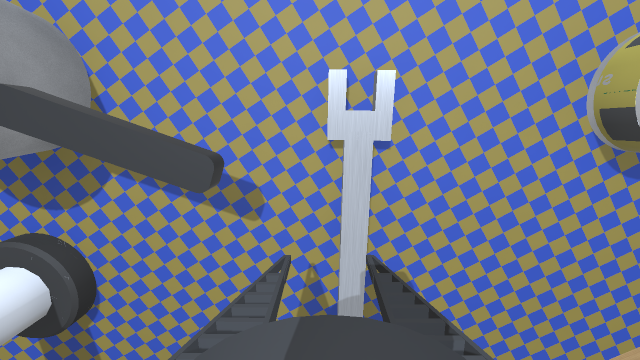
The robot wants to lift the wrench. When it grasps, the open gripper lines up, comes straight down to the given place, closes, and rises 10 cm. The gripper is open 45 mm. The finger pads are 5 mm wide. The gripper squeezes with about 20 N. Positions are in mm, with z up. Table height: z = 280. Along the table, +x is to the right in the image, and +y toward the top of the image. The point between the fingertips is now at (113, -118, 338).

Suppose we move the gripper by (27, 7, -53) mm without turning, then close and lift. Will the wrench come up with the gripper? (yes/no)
yes
